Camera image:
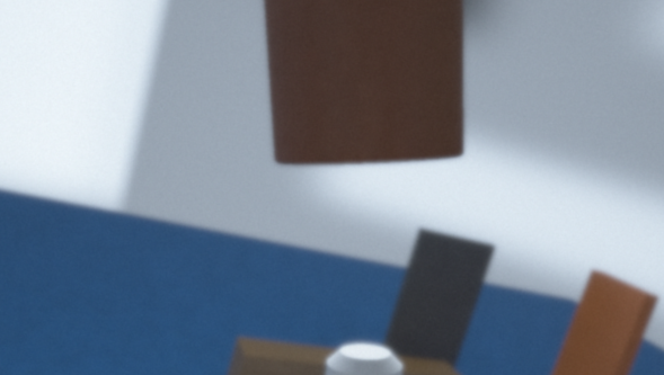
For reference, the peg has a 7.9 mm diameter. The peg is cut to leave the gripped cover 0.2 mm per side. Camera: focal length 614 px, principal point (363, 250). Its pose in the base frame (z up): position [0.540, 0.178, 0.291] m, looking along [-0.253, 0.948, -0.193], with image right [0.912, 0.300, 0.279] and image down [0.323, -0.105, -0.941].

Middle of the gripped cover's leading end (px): (369, 159)
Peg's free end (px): (365, 351)
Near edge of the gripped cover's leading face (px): (368, 164)
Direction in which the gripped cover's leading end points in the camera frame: [0.04, 0.98, 0.19]
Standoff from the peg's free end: 20 mm
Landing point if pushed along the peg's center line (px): (357, 341)
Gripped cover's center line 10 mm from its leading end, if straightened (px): (375, 61)
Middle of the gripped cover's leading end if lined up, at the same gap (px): (377, 159)

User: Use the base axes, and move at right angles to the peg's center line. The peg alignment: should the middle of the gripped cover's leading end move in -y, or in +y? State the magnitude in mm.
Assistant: -y, 3 mm

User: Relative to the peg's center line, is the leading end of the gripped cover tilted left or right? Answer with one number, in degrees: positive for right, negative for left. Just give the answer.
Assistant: 6

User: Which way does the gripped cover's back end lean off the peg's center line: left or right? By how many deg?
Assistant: Left, 6°

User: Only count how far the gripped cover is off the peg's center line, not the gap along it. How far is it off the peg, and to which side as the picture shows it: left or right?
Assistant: 1 mm to the left

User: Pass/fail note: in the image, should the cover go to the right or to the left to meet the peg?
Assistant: To the right

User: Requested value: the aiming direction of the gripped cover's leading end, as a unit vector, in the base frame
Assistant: [0.30, 0.09, -0.95]

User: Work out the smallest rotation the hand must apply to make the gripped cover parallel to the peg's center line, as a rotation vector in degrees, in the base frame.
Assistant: [-5, 4, -1]

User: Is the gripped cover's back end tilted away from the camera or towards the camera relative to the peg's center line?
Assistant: Towards

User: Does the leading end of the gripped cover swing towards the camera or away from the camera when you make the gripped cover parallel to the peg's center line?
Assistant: Towards

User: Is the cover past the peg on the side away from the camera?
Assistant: Yes

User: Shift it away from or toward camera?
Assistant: Toward
